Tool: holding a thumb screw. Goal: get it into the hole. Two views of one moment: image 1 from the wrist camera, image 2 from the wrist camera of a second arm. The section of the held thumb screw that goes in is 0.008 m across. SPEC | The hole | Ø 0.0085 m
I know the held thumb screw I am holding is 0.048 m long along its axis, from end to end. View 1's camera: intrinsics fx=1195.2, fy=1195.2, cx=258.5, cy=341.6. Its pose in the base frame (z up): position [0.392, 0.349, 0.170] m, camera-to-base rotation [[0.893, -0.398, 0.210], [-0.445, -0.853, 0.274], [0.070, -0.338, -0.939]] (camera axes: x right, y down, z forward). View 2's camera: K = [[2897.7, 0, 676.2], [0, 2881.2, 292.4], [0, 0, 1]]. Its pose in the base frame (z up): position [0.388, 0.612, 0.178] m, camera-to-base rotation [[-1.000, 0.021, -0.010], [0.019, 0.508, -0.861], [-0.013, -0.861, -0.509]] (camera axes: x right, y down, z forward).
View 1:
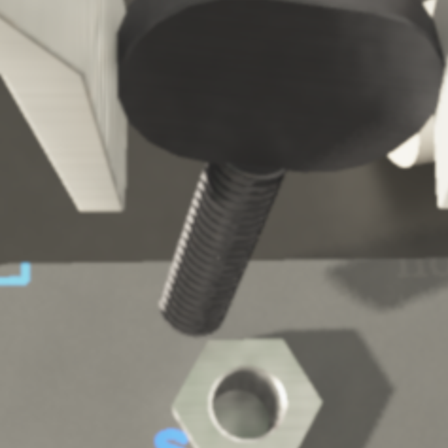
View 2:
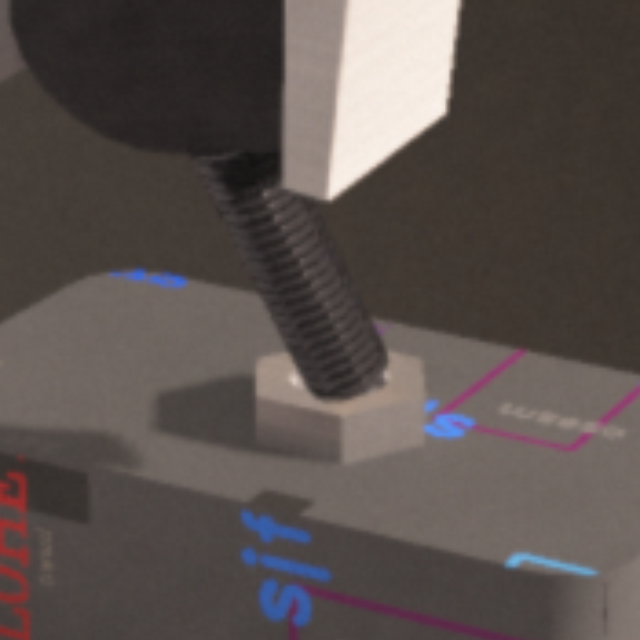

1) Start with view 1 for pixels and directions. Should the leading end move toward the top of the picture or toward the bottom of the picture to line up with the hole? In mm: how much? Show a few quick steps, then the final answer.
Leading end at (192, 310), hole at (247, 403)
Gap along the axis ≈ 5.5 mm
Pushed straight in, it lands at (190, 319)
Its miss has a component of 83.6 px toward the top of the picture
Scale that way ≈ 8.27 px/mm
Offset = 83.6 / 8.27 = 10.1 mm
=> down, 10.1 mm

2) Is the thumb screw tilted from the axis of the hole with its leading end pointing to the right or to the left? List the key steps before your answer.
Leading end at (192, 310)
30 mm back along its center line: (259, 132)
If it were straight, that would be at (199, 244)
The difference has a component of 61.0 px to the right
At about 10.74 px/mm, that's 61.0 / 10.74 = 5.7 mm
Its back end leans asin(5.7 / 30) = 11° that way, so its leading end points to the left
=> left

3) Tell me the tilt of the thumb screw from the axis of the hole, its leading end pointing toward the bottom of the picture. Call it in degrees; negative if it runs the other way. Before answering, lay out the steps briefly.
Leading end at (192, 310)
30 mm back along its center line: (259, 132)
If it were straight, that would be at (199, 244)
The difference has a component of 123.3 px toward the top of the picture
At about 10.35 px/mm, that's 123.3 / 10.35 = 11.9 mm
Its back end leans asin(11.9 / 30) = 23° that way, so its leading end points toward the bottom of the picture
=> 23
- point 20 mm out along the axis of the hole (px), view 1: (260, 380)
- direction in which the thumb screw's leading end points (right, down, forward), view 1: [-0.26, 0.54, 0.80]
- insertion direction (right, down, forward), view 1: [-0.08, 0.17, 0.98]
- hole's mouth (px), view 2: (340, 377)
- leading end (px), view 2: (349, 374)
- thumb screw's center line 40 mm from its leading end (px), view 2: (172, 14)
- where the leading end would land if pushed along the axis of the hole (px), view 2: (348, 430)
